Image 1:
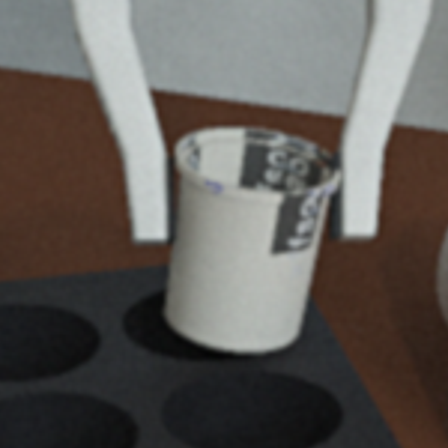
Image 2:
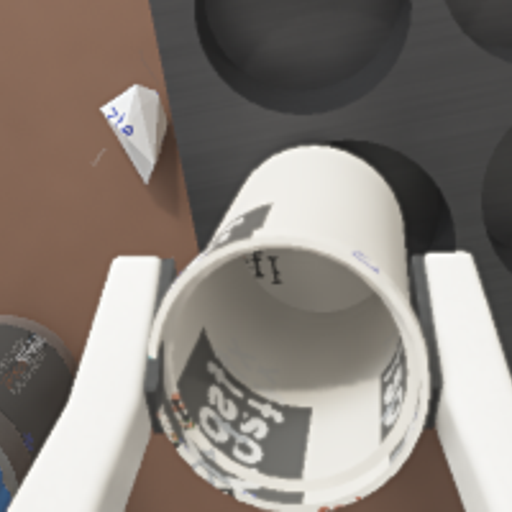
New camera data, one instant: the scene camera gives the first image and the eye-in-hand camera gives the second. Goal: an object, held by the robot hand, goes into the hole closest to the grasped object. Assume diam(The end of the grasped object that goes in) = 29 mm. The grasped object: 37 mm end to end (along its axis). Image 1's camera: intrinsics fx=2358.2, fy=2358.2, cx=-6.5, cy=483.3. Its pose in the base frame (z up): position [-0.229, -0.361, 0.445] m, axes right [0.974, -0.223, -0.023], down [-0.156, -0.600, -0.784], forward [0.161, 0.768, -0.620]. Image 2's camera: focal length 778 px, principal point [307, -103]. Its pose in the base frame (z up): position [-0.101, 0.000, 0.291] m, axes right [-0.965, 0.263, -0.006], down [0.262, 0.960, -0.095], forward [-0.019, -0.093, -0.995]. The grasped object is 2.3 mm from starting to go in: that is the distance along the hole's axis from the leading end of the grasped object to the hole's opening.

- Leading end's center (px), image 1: [232, 319]
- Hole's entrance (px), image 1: [206, 322]
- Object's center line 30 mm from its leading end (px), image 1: [252, 192]
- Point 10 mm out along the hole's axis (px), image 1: [206, 280]
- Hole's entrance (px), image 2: [348, 246]
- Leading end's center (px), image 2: [317, 230]
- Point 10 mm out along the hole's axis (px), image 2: [353, 276]
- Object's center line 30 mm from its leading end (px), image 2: [293, 338]
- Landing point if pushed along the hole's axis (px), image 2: [316, 224]
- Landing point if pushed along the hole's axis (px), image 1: [232, 329]

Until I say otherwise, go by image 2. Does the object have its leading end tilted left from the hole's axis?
No

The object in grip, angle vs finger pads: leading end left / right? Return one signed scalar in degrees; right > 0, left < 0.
8

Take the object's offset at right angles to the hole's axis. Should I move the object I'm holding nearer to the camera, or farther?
I should move it farther.

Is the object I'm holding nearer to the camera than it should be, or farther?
It's nearer than it should be.
